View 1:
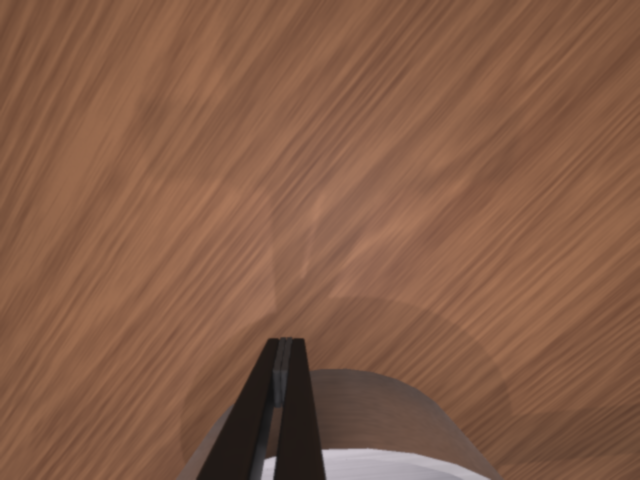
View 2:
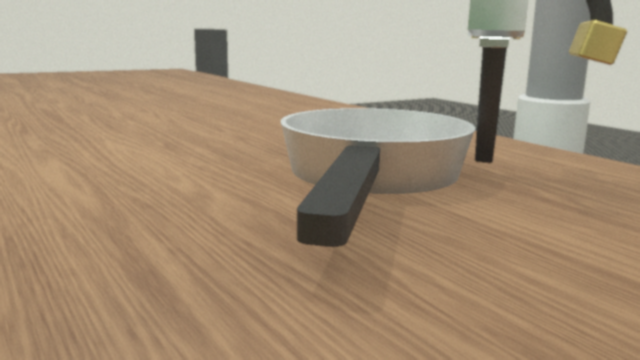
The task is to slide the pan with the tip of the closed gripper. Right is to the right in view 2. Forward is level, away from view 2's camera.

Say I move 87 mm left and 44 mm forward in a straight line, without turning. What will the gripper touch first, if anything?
The pan
